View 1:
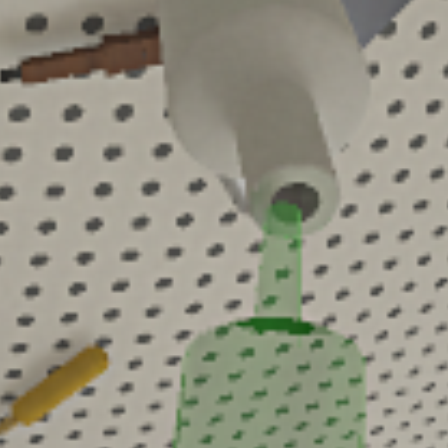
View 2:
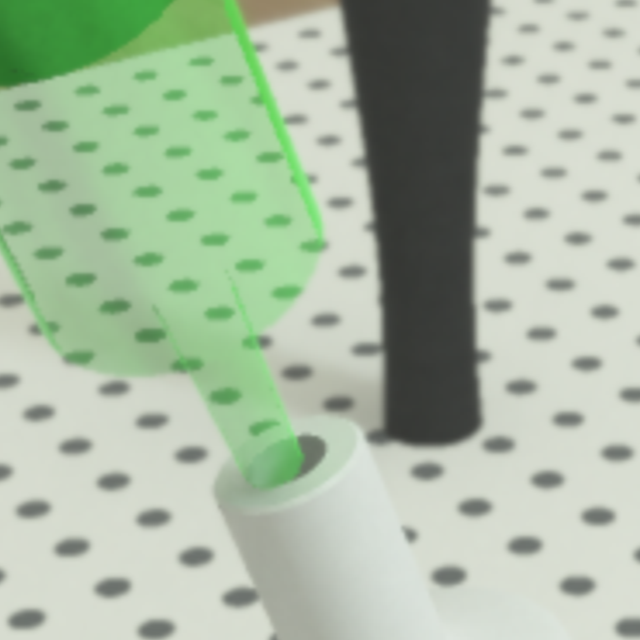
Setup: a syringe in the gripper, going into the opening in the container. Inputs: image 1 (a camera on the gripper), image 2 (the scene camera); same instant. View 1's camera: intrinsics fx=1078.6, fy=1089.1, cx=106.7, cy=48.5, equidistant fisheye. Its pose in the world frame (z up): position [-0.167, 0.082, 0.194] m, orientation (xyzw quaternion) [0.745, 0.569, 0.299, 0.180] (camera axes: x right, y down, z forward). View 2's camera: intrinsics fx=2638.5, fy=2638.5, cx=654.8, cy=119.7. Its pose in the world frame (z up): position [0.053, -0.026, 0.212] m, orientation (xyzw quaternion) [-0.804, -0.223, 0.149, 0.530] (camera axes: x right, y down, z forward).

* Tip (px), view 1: (282, 214)
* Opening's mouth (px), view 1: (295, 203)
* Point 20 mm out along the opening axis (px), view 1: (320, 310)
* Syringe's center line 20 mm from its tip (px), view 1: (275, 349)
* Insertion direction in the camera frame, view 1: [0.00, -0.49, 0.87]
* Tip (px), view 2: (273, 464)
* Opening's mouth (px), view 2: (286, 460)
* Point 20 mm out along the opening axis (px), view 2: (192, 241)
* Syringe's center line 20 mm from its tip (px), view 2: (189, 286)
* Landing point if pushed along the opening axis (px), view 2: (277, 475)
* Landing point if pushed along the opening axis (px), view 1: (281, 209)
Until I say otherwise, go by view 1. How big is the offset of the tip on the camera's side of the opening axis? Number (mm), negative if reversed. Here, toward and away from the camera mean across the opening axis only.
-0.4
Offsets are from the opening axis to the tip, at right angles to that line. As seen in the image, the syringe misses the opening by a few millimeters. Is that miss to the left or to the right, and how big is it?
To the left, 1.8 mm
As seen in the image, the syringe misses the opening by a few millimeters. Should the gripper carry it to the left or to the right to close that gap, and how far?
To the right, 1.8 mm
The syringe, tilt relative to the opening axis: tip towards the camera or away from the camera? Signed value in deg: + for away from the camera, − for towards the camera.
-11
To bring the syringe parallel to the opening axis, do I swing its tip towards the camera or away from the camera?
Away
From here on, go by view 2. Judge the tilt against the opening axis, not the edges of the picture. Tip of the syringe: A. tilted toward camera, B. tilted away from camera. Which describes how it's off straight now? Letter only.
B
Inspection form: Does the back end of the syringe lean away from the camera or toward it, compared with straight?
The back end leans 16° toward the camera.
